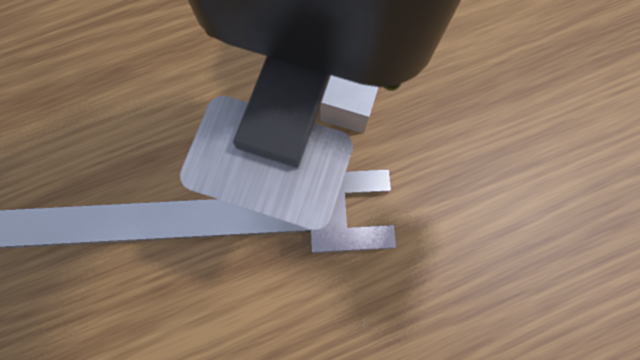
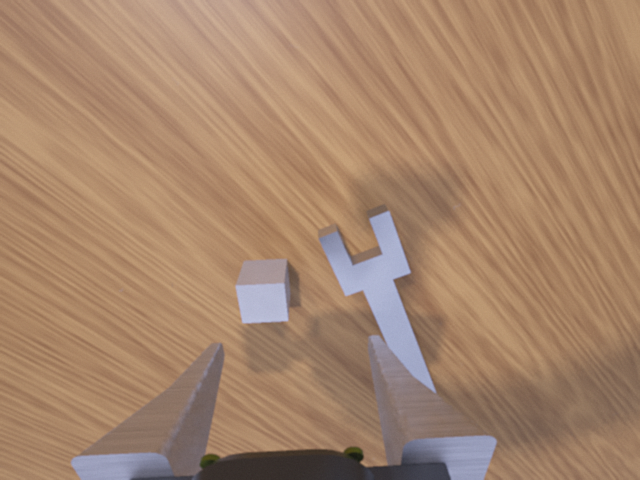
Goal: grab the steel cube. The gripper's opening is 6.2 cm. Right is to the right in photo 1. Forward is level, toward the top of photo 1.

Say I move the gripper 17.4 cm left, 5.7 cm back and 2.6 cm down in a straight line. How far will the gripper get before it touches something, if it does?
All the way
